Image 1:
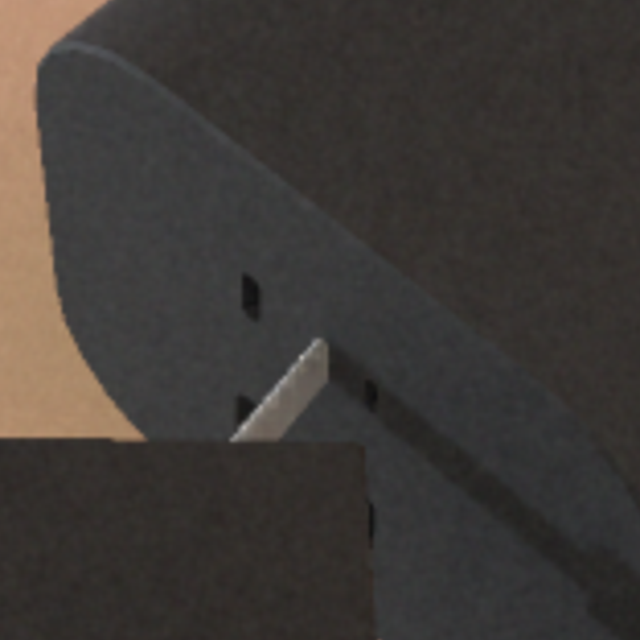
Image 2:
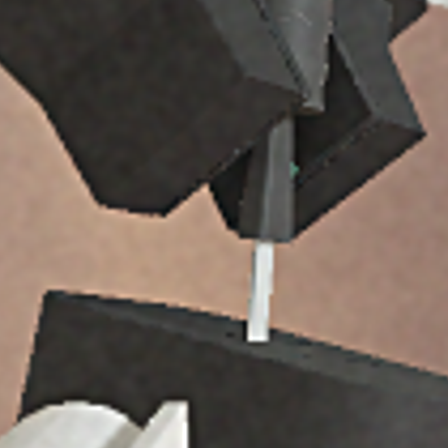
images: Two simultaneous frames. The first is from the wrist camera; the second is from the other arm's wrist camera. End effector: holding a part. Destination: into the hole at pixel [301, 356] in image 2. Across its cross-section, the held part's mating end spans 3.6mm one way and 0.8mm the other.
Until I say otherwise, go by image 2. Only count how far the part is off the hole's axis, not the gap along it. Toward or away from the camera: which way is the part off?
Away from the camera
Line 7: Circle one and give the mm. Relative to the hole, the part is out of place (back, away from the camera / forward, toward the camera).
Back, away from the camera, 3 mm
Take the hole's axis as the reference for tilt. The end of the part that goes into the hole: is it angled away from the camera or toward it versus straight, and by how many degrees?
Toward the camera, 3°
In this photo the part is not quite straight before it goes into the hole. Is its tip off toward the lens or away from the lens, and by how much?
Toward the lens, 3°
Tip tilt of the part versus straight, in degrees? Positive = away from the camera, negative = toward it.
-3°
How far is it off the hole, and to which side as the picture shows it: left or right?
5 mm to the left
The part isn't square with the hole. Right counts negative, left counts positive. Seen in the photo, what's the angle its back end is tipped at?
8°
